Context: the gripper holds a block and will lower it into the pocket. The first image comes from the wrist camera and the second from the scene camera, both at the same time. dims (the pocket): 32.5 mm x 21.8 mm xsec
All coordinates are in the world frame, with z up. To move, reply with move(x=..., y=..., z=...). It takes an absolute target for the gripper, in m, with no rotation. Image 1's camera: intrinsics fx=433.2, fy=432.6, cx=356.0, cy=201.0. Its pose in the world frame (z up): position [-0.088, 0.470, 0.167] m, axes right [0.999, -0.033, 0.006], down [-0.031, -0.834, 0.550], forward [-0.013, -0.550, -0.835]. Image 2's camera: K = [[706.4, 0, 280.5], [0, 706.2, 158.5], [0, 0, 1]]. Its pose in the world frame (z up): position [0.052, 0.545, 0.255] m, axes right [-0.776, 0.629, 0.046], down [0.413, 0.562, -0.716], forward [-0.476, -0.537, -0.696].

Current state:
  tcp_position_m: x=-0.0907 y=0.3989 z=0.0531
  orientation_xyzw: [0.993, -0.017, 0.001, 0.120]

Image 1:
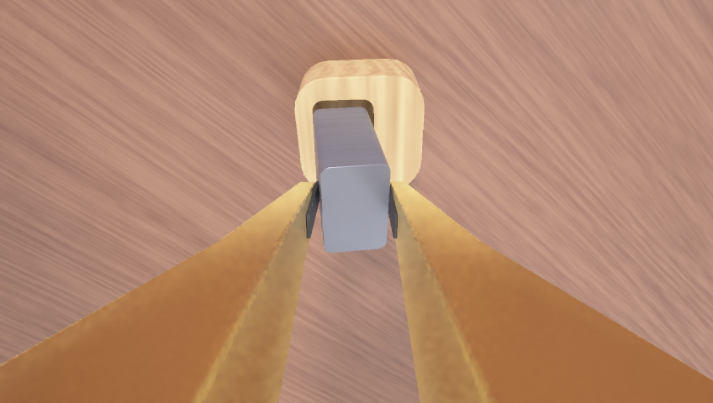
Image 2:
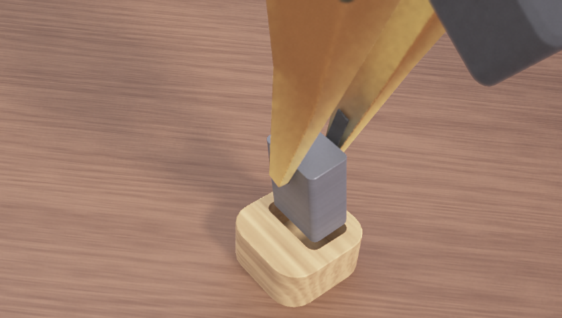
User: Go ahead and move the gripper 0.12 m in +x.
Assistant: move(x=0.0293, y=0.3989, z=0.0531)
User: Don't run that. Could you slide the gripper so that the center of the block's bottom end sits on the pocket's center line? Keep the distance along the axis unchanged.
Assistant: move(x=-0.0894, y=0.3991, z=0.0531)
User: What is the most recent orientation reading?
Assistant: [0.993, -0.017, 0.001, 0.120]
